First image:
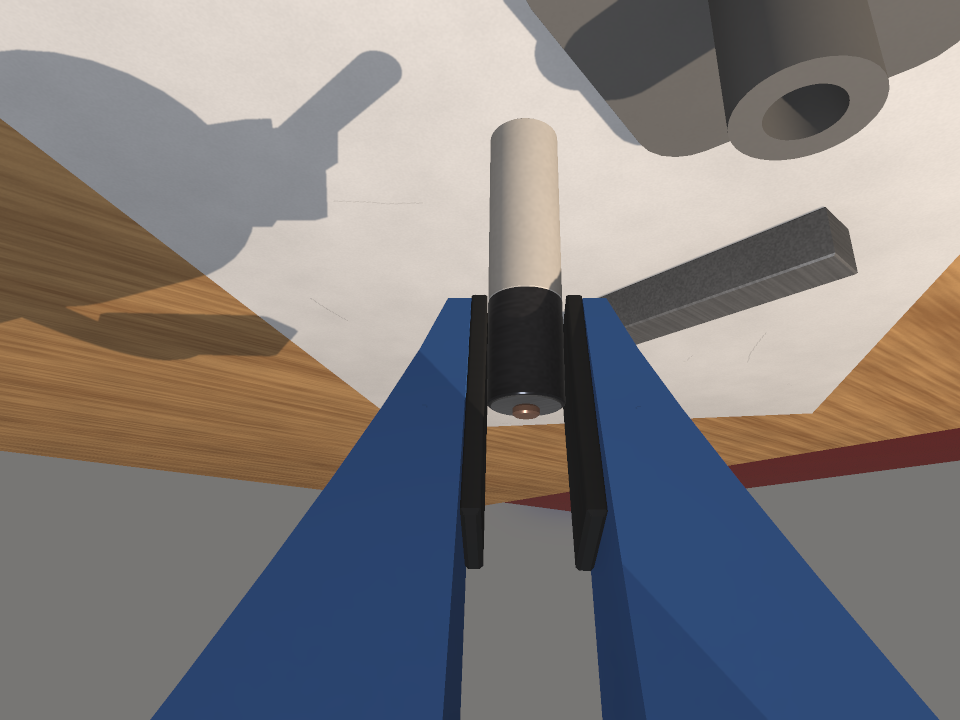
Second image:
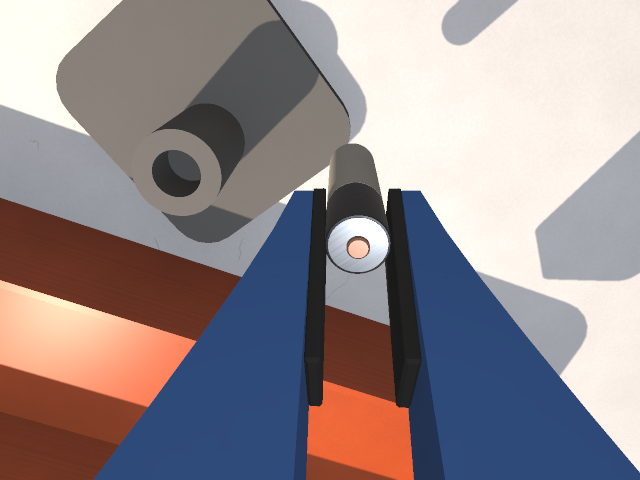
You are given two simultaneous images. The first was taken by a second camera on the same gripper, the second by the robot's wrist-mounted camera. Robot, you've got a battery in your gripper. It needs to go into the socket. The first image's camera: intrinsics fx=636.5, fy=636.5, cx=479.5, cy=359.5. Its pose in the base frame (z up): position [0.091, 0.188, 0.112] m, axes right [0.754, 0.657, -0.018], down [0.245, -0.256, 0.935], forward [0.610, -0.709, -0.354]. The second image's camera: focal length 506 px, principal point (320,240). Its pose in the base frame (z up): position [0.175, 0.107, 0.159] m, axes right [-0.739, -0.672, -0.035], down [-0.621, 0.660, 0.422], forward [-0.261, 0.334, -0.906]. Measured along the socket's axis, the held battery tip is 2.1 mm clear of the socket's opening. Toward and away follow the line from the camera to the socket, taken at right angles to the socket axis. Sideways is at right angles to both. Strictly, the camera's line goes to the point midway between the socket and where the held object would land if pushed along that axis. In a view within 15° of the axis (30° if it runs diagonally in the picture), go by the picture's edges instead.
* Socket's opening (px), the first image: (804,113)
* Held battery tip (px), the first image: (523,139)
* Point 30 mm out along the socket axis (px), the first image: (840,289)
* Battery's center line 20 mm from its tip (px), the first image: (524,250)
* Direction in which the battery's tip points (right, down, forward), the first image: [0.02, -0.94, 0.35]
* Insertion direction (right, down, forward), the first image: [0.02, -0.94, 0.35]
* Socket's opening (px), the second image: (176,174)
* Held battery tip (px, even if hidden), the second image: (351,164)
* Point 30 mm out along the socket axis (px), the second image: (130,221)
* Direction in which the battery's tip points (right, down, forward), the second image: [0.03, -0.42, 0.91]
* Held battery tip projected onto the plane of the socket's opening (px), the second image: (351,162)
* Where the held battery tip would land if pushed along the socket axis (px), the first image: (523,129)

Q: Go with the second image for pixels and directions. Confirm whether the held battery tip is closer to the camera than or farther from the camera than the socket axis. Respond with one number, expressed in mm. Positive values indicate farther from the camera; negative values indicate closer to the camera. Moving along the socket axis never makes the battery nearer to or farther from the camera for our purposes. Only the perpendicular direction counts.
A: -22.0

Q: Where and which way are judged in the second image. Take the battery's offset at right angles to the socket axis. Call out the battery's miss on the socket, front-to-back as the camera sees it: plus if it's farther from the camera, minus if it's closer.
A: -22.0 mm
